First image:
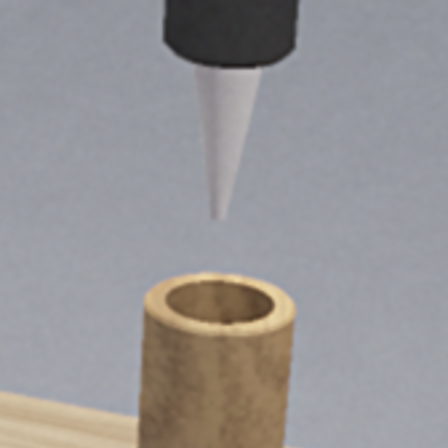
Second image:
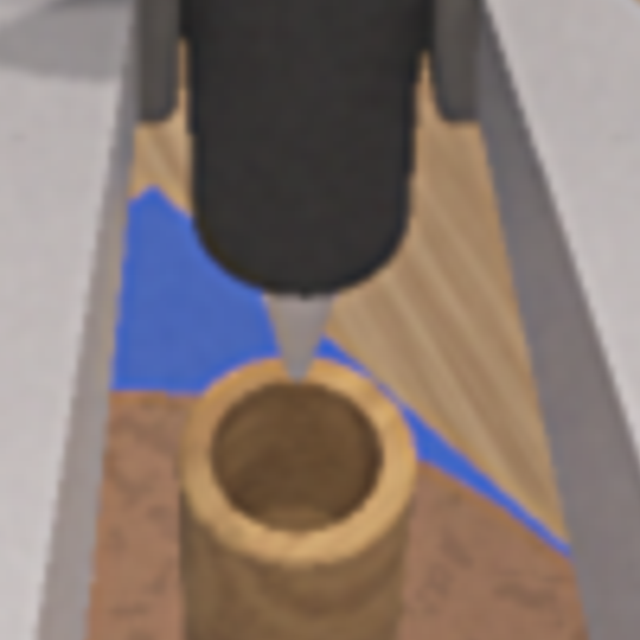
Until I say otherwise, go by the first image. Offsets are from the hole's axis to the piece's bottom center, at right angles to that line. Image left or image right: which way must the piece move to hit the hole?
Image right
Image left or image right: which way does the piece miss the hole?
Image left
